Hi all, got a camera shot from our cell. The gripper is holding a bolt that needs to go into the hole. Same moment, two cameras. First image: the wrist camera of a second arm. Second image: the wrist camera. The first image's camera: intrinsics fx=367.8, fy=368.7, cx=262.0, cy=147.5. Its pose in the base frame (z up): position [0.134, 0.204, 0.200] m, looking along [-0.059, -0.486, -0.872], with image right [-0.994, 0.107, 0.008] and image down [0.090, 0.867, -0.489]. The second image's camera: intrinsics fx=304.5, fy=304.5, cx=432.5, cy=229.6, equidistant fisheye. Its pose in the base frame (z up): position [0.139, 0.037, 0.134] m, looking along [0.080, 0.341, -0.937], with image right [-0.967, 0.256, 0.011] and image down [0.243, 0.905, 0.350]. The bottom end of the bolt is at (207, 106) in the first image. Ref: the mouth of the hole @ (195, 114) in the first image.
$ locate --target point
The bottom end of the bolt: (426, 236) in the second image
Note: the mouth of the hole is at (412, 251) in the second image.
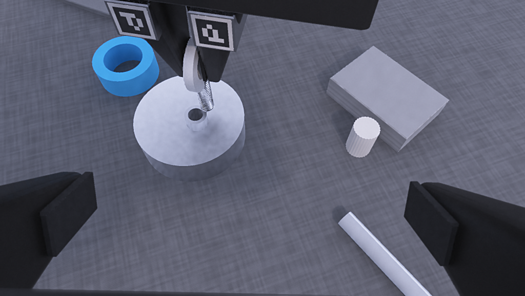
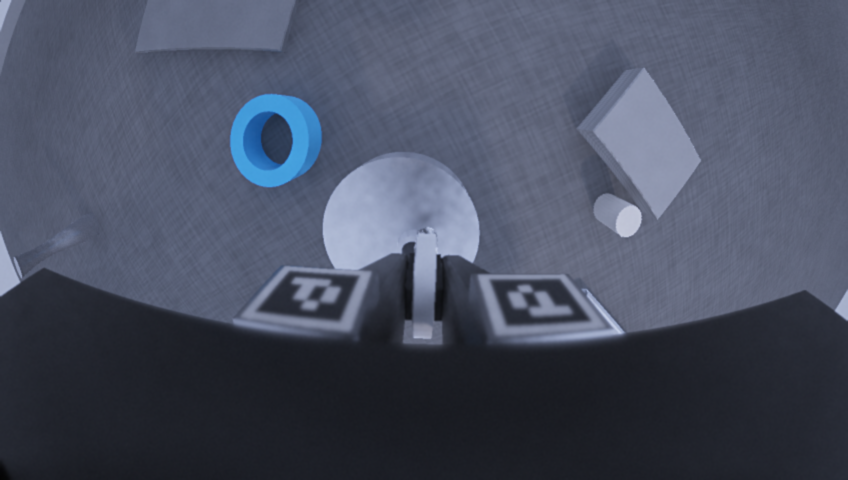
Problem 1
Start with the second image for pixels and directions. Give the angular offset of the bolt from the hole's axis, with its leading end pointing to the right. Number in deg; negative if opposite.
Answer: 1
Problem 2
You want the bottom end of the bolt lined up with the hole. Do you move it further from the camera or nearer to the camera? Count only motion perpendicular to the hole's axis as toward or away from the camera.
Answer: Further
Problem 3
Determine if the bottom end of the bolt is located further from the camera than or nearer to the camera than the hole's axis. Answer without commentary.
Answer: Nearer
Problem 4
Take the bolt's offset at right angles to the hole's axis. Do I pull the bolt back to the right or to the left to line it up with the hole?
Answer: left
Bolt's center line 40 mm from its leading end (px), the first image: (196, 56)
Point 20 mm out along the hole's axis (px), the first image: (189, 92)
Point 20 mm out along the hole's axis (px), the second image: (409, 277)
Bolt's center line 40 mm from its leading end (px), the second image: (423, 294)
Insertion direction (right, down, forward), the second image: [-0.01, -0.35, 0.94]
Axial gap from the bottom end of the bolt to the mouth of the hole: 0.2 mm
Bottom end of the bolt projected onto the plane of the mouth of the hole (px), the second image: (426, 236)
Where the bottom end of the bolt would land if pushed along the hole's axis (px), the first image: (207, 106)
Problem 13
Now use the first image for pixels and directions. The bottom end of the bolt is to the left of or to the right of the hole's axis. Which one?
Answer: Right
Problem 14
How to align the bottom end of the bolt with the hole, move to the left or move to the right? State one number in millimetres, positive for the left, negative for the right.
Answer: 7.6
